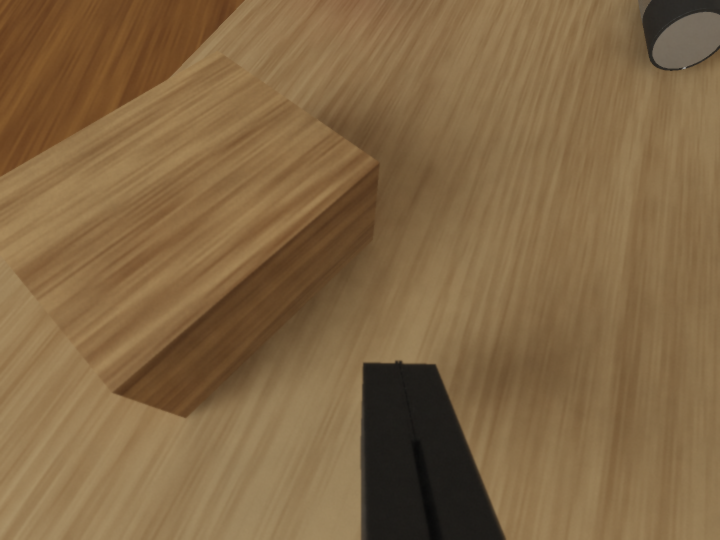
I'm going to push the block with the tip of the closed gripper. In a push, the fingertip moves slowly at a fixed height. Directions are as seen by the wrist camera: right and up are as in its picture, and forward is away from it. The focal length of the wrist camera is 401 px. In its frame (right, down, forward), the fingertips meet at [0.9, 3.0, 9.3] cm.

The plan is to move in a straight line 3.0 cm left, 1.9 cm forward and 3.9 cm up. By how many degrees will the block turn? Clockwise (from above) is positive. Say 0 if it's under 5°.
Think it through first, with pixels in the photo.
The push goes from [396, 400] to [285, 239].
In the photo, it goes mostly up.
The center of mass is at [202, 224]. Projected to the push's height, it's at [205, 229].
The push's line passes right of the center of mass.
Pushing up, right of the center of mass, turns it counterclockwise.
Answer: -16

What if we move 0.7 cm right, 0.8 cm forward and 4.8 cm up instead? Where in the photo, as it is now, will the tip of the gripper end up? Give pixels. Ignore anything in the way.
[422, 200]
